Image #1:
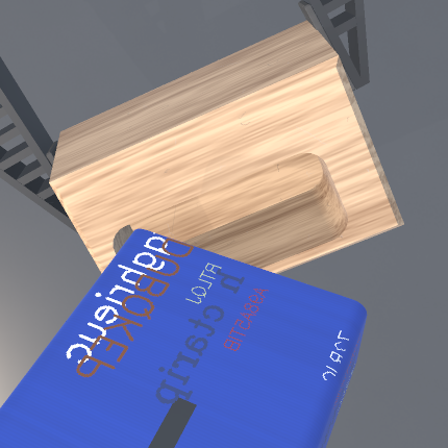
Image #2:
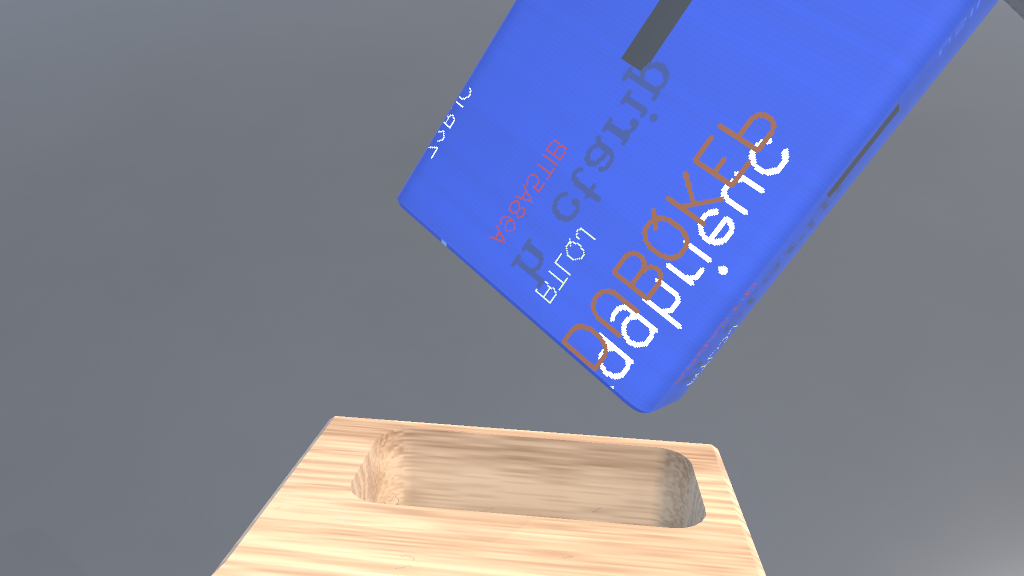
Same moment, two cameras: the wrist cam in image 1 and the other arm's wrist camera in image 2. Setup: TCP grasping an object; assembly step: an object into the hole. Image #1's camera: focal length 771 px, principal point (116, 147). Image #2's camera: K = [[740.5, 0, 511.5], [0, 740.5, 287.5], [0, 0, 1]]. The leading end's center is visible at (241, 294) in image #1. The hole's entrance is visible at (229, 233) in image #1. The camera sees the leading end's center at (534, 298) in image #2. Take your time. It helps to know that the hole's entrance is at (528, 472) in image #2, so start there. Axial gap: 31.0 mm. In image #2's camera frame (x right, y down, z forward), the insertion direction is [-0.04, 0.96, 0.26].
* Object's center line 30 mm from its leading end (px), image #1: (179, 406)
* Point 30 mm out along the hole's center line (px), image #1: (245, 305)
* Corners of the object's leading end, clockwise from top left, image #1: (136, 226), (366, 303), (352, 366), (138, 287)
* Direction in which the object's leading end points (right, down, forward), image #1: [0.48, -0.54, 0.69]
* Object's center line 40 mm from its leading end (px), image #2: (697, 63)
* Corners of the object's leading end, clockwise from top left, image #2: (393, 200), (458, 212), (677, 397), (639, 415)
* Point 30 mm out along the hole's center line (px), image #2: (537, 298)
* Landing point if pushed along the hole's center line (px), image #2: (525, 483)
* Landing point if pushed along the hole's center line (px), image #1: (224, 221)
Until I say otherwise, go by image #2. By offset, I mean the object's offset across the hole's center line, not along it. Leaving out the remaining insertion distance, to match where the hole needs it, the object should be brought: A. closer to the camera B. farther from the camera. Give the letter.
B
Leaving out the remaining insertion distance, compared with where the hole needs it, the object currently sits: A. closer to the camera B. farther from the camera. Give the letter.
A
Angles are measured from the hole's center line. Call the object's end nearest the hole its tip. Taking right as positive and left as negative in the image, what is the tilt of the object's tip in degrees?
-31°
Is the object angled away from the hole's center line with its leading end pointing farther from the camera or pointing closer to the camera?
Farther
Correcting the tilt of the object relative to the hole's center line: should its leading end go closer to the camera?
Yes
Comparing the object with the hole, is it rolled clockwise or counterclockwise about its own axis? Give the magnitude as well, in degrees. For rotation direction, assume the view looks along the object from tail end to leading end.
Clockwise, 27 degrees
